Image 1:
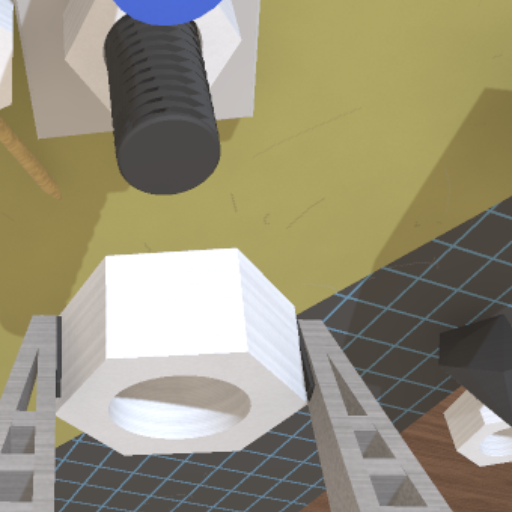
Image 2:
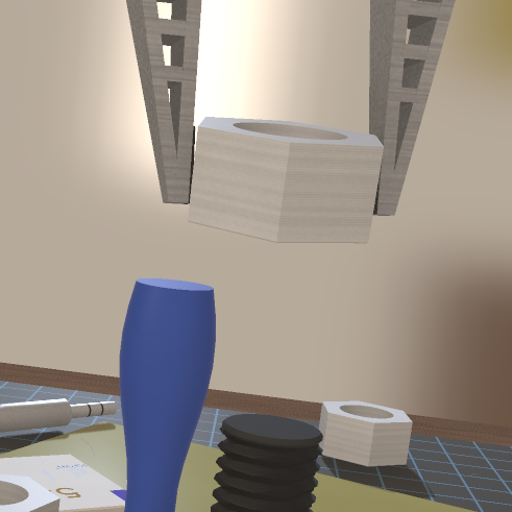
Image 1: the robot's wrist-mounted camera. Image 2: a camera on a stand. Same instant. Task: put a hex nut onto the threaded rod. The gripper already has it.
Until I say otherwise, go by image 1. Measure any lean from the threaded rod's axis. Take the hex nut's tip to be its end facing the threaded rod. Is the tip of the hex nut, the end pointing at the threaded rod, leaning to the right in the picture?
Yes
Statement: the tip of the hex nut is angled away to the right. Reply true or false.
true
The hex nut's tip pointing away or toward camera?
toward
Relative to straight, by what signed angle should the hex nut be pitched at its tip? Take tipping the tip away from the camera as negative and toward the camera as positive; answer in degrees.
-6.5°
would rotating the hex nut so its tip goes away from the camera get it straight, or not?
yes
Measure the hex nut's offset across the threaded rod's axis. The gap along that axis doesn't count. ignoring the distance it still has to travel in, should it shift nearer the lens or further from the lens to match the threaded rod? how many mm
further from the lens, 3.2 mm
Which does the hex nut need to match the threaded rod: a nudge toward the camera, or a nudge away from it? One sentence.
It needs a nudge away from the camera.
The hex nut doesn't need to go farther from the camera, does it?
Yes, it does.
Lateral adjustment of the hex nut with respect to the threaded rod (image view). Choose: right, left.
Right
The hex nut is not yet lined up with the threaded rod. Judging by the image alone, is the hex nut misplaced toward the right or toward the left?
Toward the left
